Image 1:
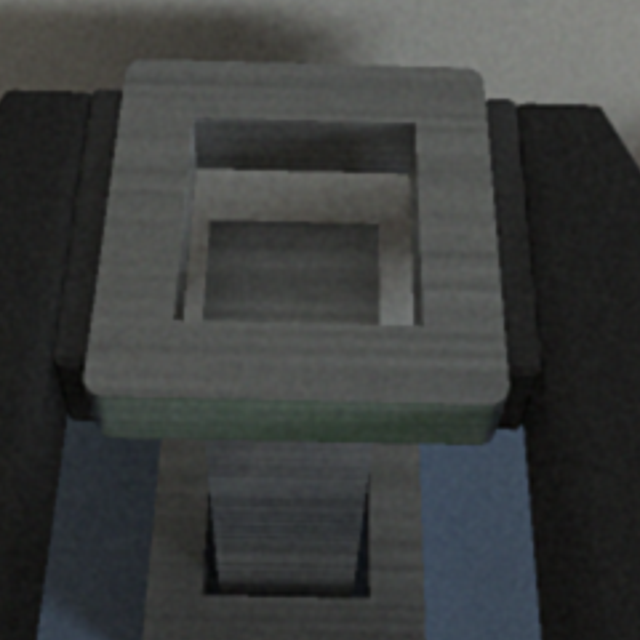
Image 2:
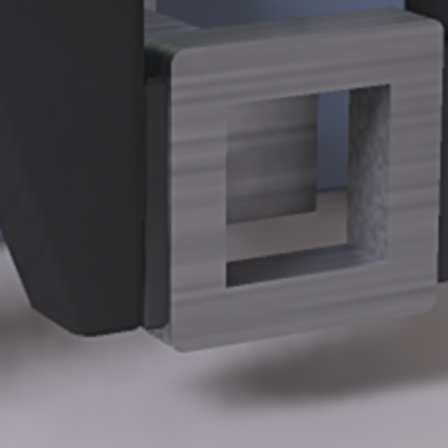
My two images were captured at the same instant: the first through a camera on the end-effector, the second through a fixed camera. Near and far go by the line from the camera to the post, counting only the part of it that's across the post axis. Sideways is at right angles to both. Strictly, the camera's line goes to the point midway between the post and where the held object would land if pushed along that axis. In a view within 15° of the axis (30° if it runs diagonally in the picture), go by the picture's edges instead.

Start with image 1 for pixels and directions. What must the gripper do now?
It's lined up and straight, so slide it straight on.
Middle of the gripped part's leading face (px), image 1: (300, 265)
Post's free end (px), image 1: (292, 297)
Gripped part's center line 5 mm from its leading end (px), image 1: (301, 230)
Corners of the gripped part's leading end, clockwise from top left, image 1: (135, 111), (472, 120), (497, 447), (92, 439)
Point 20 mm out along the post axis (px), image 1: (294, 150)
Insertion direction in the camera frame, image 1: [-0.03, 0.64, 0.77]
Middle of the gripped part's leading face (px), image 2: (269, 167)
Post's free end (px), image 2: (254, 150)
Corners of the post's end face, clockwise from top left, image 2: (190, 88), (318, 72), (316, 211), (190, 230)
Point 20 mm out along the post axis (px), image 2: (369, 201)
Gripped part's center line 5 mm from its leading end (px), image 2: (297, 180)
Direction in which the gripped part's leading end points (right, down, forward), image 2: [-0.38, -0.23, 0.89]
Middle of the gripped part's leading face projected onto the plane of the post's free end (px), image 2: (249, 158)
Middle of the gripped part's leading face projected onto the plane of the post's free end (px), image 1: (299, 289)
